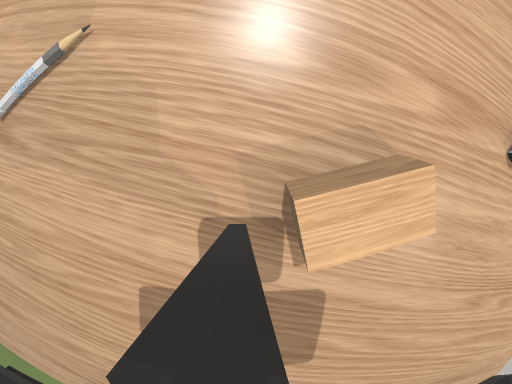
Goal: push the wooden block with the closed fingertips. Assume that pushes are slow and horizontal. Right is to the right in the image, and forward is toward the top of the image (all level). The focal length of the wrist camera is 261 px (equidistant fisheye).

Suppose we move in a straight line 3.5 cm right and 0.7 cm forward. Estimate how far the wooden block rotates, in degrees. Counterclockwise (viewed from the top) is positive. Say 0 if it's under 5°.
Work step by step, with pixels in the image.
The push goes from (238, 235) to (306, 221).
In the image, it goes mostly right.
The center of mass is at (361, 207).
The push's line passes through the center of mass.
Pushing right, through the center of mass, slides it with almost no turn.
Answer: 0
